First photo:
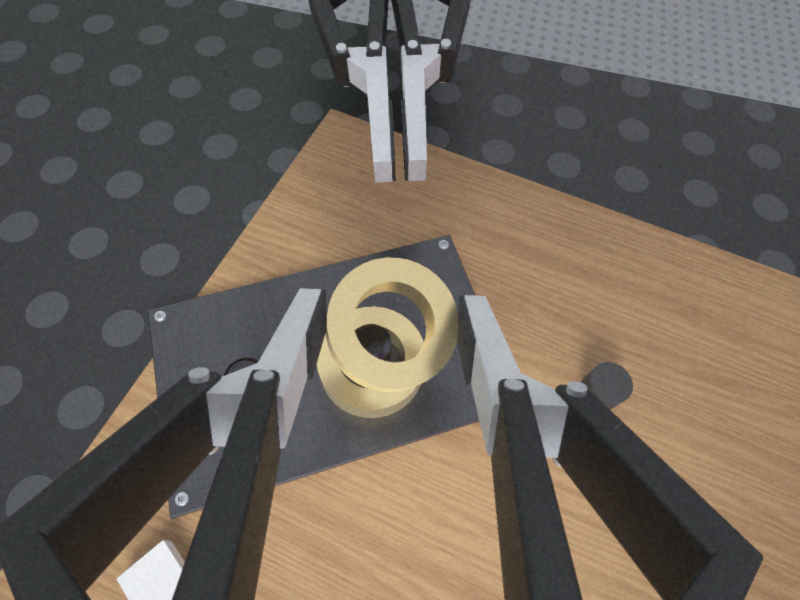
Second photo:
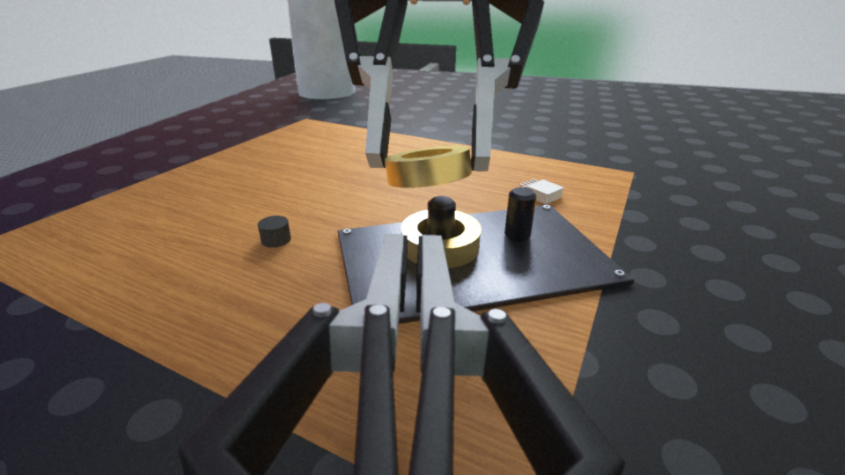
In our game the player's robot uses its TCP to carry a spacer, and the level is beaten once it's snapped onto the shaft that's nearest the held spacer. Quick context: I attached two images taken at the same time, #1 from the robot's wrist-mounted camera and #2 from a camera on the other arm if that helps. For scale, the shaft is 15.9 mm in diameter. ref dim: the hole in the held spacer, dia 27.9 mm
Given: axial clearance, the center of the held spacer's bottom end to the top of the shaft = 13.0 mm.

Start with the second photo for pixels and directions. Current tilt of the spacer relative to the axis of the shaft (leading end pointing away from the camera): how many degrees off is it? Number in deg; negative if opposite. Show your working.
If it were straight, the spacer would be seen about 67° from end-on
It's seen about 80° from end-on
Its tail end leans 80 - 67 = 13° farther from the camera, so its leading end points closer to the camera
Final answer: -13

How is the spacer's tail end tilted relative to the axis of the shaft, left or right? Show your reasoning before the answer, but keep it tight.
Leading end at [429, 177]
10 mm back along its center line: [427, 159]
If it were straight, that would be at [430, 160]
The difference has a component of 2.6 px left
At about 1.89 px/mm, that's 2.6 / 1.89 = 1.4 mm
Its tail end leans asin(1.4 / 10) = 8° that way, so its leading end points right
Final answer: Left

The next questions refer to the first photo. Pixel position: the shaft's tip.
[370, 340]

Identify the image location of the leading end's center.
[388, 328]

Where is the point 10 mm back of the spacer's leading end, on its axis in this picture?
[392, 323]

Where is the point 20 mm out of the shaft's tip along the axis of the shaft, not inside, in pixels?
[369, 319]

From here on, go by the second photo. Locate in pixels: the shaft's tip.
[441, 200]

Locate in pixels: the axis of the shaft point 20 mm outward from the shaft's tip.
[442, 166]

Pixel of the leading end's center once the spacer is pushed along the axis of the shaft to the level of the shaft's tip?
[429, 199]

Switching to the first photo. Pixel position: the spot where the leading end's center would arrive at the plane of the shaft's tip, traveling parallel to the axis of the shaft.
[388, 342]
